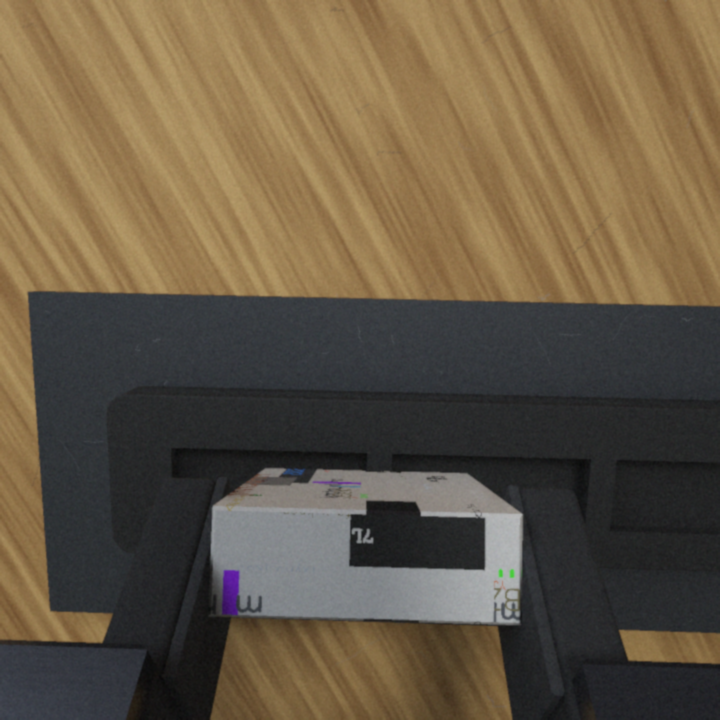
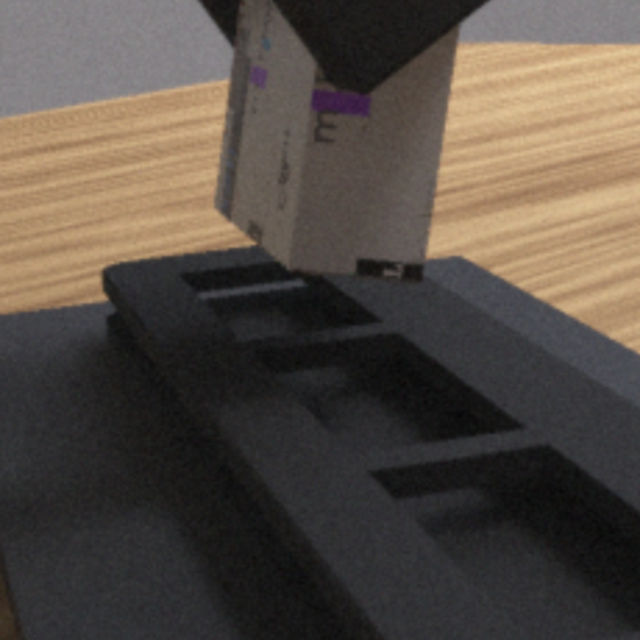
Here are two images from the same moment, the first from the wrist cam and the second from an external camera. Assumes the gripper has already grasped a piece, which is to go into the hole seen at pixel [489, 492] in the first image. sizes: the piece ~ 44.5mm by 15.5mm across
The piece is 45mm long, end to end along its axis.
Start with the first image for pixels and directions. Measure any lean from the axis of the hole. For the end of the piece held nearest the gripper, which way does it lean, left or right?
right
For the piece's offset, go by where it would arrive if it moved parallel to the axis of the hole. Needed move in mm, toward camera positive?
-8.3 mm
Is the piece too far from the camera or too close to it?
Too close to the camera, by 8.3 mm.
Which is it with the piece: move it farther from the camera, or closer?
Move it farther from the camera, 8.3 mm.
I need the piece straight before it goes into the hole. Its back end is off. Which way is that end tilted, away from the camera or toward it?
Toward the camera.
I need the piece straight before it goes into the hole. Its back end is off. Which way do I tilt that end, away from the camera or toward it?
Away from the camera.
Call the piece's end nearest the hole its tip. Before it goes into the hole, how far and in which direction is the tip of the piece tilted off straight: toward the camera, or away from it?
12° away from the camera
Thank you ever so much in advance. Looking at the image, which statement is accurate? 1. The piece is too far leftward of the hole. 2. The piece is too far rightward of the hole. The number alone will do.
1
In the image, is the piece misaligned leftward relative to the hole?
Yes
